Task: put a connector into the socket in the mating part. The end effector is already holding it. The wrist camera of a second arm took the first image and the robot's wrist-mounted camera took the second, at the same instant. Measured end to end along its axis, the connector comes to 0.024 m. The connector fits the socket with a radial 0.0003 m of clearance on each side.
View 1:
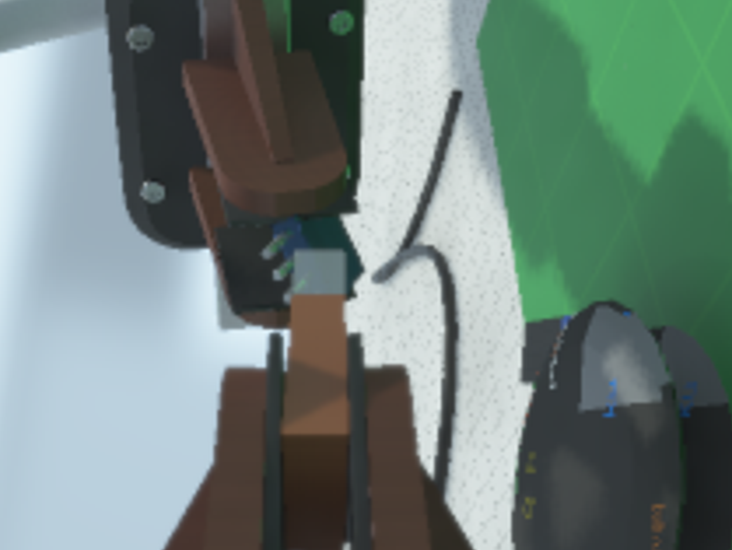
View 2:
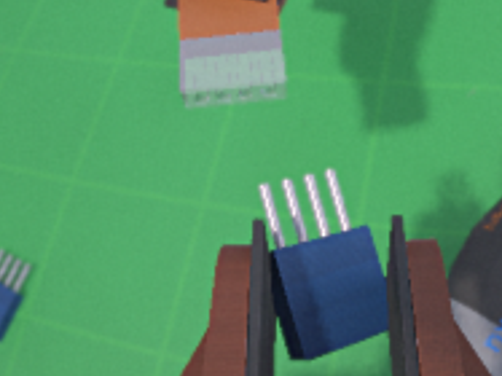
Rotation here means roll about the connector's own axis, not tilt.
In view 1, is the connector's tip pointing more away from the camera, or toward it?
toward

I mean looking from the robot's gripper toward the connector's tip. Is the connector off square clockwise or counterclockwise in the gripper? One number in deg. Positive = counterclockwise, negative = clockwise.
-32
